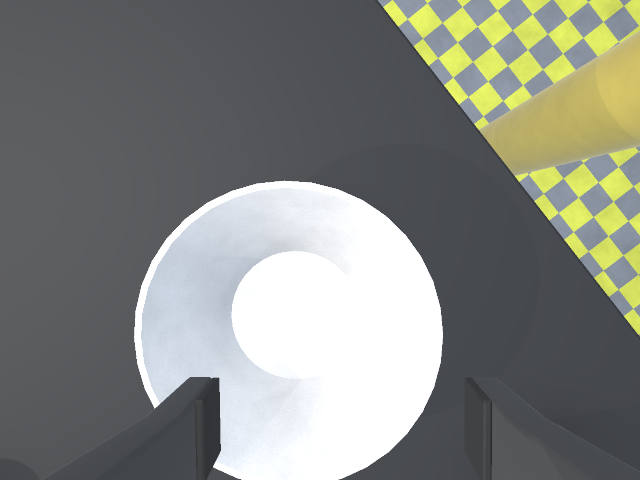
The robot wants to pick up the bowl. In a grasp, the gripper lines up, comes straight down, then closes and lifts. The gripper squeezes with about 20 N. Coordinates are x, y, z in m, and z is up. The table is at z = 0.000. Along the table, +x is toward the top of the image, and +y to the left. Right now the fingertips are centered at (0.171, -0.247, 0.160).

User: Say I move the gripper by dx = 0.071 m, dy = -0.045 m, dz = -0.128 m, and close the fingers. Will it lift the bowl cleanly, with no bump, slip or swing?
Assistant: No

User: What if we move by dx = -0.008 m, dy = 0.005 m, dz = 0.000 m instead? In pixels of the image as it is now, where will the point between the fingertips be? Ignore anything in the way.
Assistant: (323, 440)

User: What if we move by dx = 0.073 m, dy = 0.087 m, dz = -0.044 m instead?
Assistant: (116, 181)

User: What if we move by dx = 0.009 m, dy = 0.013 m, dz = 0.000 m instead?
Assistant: (299, 384)

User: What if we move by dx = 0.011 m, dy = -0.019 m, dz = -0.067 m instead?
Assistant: (382, 328)

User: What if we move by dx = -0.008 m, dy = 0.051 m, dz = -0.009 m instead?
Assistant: (181, 424)

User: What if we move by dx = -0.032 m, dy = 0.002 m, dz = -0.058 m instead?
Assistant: (335, 435)
